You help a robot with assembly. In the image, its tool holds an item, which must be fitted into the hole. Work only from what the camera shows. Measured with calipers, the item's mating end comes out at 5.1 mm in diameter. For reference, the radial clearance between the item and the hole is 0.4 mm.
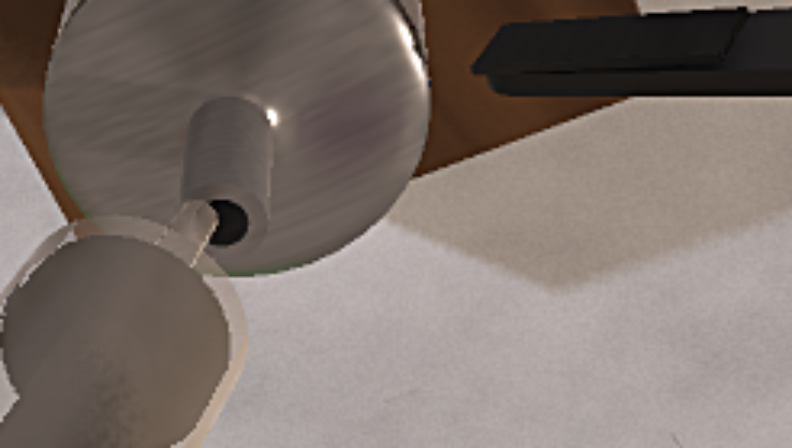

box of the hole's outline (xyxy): [193, 199, 248, 246]
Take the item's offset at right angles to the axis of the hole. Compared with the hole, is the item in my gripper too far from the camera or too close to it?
It's too close to the camera.
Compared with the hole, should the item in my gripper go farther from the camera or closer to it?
It should go farther from the camera.
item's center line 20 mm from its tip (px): [140, 306]
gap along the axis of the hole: 0.32 cm
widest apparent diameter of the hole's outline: 55 px
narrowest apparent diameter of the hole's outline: 47 px
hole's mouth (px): [221, 223]
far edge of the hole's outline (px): [218, 246]
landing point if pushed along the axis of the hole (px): [200, 202]
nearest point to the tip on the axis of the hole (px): [219, 237]
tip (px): [199, 217]
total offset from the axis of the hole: 0.34 cm
